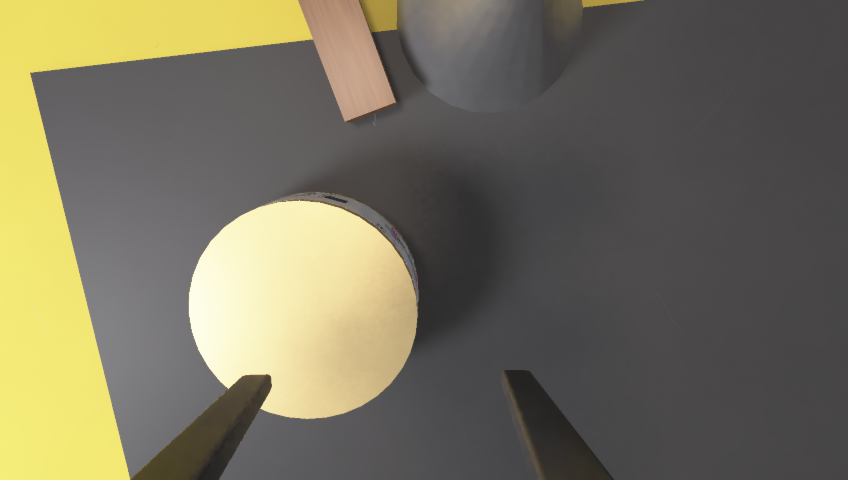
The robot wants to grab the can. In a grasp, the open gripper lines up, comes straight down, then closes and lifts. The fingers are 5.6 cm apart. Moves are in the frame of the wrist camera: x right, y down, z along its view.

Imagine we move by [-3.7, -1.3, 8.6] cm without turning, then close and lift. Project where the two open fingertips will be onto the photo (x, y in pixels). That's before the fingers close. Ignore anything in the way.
[243, 291] and [380, 289]

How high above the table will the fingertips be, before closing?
1.5 cm

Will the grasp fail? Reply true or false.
true

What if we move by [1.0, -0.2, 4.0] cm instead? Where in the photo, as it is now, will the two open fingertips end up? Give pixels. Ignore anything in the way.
[339, 340] and [514, 337]

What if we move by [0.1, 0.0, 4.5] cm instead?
[315, 344] and [485, 341]

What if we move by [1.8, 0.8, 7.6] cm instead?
[374, 349] and [518, 346]

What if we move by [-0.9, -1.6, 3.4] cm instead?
[273, 299] and [455, 296]

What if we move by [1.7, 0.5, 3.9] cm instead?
[361, 364] and [538, 361]

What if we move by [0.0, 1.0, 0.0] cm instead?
[271, 421] and [501, 417]
